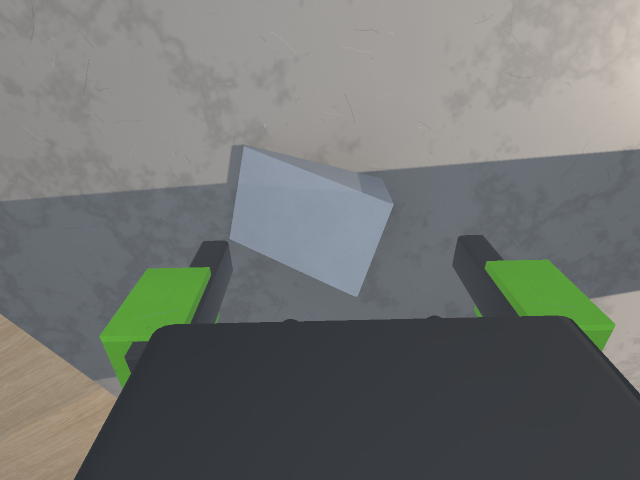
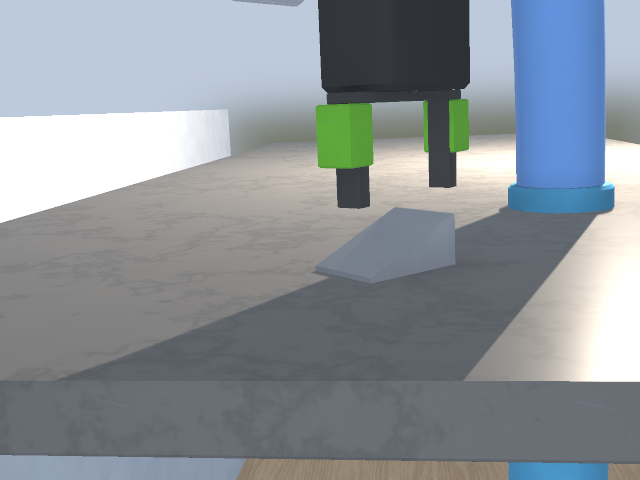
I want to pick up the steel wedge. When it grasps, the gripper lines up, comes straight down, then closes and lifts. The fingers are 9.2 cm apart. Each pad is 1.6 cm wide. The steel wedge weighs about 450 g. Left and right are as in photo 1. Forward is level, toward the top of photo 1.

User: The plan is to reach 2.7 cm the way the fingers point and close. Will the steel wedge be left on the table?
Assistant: Yes.
